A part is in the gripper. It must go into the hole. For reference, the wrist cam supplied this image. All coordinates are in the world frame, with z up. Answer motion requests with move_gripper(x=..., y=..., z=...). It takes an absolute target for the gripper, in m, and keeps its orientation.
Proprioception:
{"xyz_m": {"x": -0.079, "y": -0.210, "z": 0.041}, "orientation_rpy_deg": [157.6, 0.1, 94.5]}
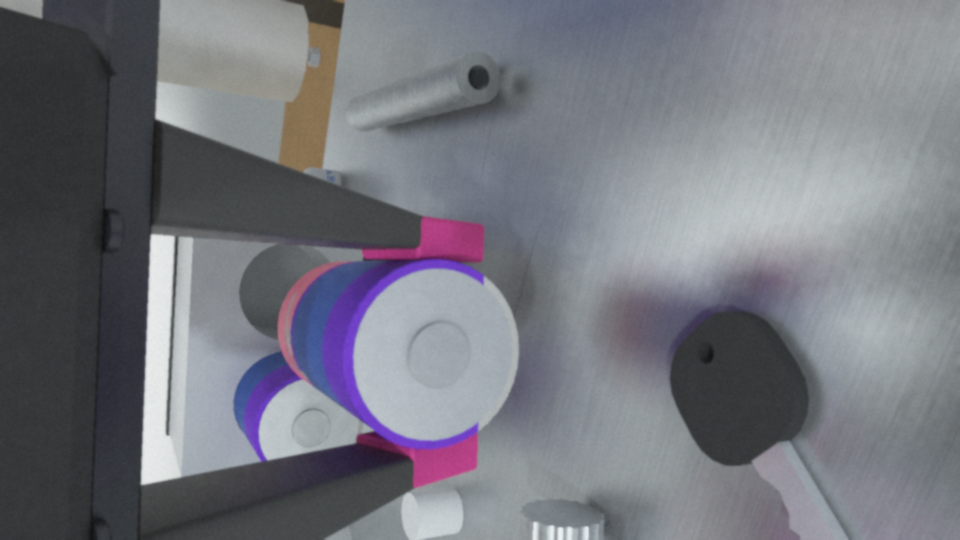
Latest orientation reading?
[157.6, 0.1, 94.5]
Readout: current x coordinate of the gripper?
-0.079
